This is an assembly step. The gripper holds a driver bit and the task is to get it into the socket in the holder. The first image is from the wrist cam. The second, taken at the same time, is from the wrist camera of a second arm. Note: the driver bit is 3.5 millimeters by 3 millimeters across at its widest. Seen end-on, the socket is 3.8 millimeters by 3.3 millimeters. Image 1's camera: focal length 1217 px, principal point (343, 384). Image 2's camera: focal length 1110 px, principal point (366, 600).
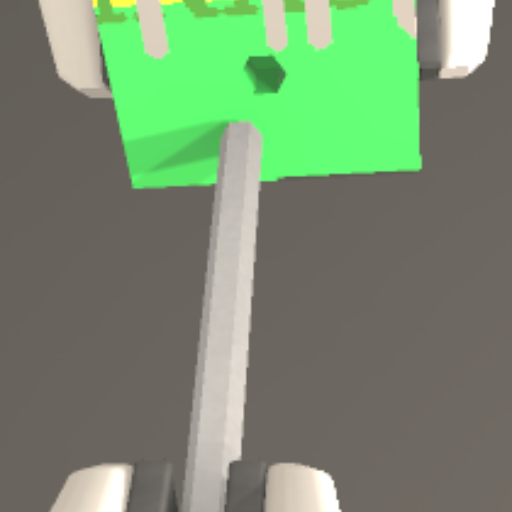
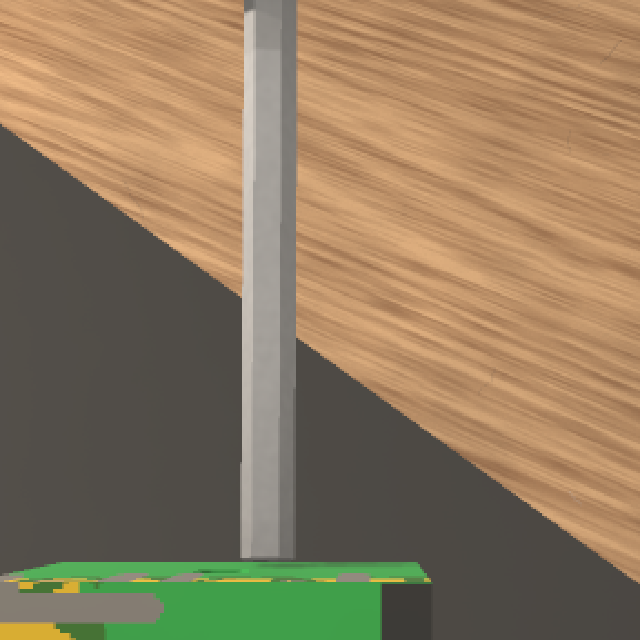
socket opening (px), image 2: (221, 571)
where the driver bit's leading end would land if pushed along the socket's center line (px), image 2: (267, 566)
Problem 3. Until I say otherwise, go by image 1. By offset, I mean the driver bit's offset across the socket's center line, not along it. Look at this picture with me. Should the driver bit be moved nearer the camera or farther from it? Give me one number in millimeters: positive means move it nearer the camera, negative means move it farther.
+5 mm
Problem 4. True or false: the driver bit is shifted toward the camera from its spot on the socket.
False
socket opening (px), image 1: (263, 75)
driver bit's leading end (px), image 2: (267, 561)
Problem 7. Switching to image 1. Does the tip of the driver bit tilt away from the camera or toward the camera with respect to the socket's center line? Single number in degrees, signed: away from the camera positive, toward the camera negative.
-6
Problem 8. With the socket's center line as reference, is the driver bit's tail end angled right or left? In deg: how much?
1° right
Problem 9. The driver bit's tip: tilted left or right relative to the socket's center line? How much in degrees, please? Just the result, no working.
1° left
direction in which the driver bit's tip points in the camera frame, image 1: [0.00, -0.76, 0.65]
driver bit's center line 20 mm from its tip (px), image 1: (226, 311)
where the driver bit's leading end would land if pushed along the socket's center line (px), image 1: (242, 133)
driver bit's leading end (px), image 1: (241, 135)
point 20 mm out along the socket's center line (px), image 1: (248, 224)
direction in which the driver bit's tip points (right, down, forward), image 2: [0.00, 1.00, -0.02]
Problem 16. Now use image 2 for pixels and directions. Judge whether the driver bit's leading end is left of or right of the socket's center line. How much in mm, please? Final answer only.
3 mm right
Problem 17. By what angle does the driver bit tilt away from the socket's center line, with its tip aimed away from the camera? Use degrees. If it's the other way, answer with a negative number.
-6
